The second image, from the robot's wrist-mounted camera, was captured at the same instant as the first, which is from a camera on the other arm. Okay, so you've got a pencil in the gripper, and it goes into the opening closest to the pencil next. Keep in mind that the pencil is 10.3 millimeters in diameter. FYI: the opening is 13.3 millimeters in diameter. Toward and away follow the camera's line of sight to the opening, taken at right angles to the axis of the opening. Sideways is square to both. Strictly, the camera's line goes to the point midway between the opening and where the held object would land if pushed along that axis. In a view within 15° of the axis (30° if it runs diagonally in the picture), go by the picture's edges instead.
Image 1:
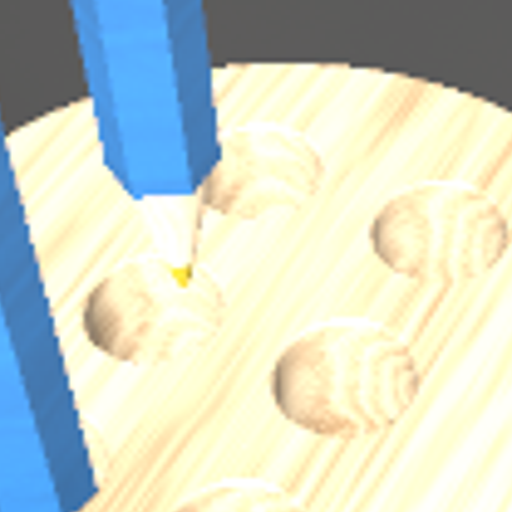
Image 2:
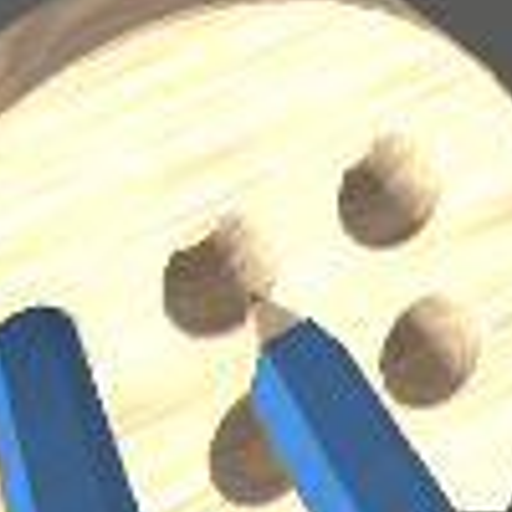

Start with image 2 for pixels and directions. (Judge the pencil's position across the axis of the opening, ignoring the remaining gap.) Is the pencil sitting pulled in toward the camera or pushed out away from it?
Pushed out away from the camera, 2.9 mm.
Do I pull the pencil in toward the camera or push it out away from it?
Pull it in toward the camera, 2.9 mm.
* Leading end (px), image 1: [184, 284]
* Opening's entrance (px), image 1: [153, 306]
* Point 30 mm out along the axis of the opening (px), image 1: [106, 71]
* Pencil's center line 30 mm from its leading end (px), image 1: [143, 44]
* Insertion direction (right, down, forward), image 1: [0.03, 0.67, 0.74]
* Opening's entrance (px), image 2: [224, 276]
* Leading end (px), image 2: [253, 297]
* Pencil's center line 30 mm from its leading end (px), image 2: [339, 442]
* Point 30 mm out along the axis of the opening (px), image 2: [304, 414]
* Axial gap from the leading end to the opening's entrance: 0.23 cm
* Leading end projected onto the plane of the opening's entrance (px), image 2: [247, 287]
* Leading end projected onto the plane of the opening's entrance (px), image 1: [186, 300]
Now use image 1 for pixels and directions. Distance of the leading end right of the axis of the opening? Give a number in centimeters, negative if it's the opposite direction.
0.33
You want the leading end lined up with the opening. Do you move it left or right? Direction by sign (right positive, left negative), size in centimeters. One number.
-0.33
